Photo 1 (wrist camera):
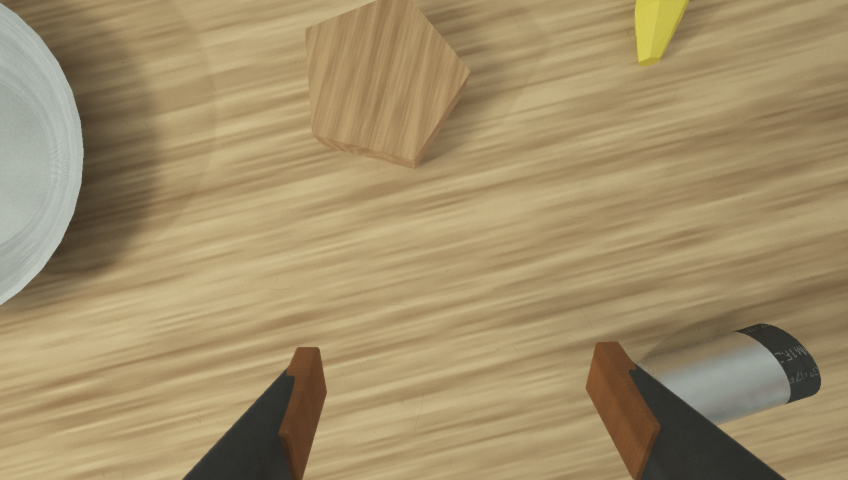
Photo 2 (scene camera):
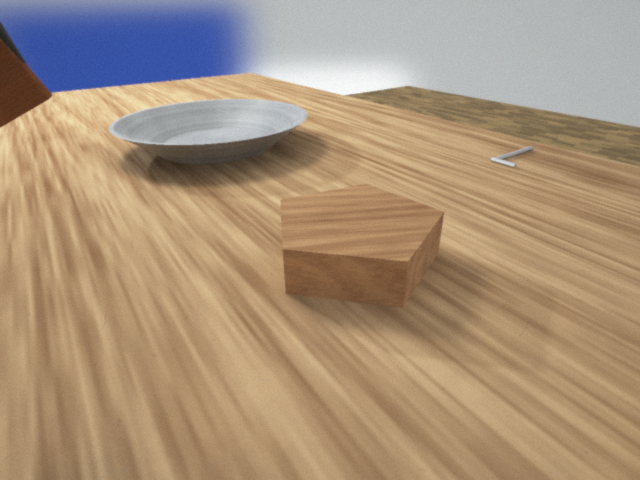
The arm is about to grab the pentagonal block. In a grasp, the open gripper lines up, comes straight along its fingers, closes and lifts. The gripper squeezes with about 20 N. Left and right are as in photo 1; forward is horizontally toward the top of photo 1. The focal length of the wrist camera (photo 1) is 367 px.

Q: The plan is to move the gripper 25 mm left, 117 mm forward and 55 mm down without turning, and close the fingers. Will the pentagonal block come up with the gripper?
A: Yes.

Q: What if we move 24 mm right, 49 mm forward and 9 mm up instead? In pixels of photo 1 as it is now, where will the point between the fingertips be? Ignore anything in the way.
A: (546, 201)

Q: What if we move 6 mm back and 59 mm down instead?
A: (444, 336)

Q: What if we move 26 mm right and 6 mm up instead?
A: (549, 375)

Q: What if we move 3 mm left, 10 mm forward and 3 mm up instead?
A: (448, 339)

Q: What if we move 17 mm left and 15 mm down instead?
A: (402, 352)

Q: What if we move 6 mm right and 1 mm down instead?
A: (476, 367)

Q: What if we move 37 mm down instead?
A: (448, 335)
